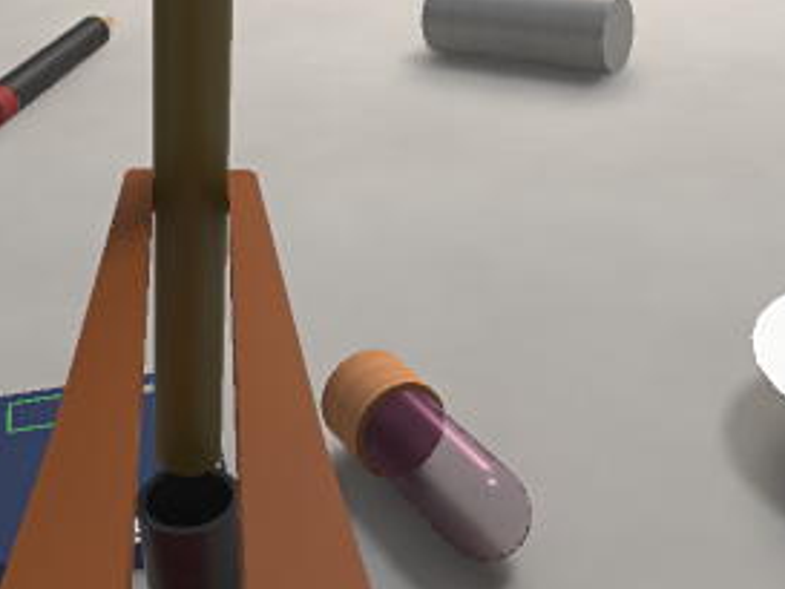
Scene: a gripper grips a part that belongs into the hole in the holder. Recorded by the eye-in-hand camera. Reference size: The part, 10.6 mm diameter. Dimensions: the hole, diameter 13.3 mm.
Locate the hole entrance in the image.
[188, 498]

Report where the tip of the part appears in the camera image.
[187, 450]

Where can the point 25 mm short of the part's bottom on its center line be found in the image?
[189, 322]

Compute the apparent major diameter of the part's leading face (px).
68 px

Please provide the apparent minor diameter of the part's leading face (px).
50 px

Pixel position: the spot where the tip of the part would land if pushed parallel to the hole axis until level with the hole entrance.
[188, 457]

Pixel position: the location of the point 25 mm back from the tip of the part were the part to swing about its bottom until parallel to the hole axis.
[168, 307]

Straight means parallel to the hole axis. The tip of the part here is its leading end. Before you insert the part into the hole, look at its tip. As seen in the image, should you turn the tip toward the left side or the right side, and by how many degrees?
The right side, 6.2 degrees

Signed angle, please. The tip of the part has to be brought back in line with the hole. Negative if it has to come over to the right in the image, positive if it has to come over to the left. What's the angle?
-6.2°

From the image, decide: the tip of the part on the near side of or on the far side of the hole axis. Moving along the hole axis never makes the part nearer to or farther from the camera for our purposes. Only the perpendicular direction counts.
Far side

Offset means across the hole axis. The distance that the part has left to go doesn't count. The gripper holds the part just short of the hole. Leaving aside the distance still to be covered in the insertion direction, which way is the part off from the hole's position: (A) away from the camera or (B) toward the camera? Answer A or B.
A

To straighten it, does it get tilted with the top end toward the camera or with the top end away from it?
Top away

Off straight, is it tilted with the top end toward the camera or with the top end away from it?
Top toward
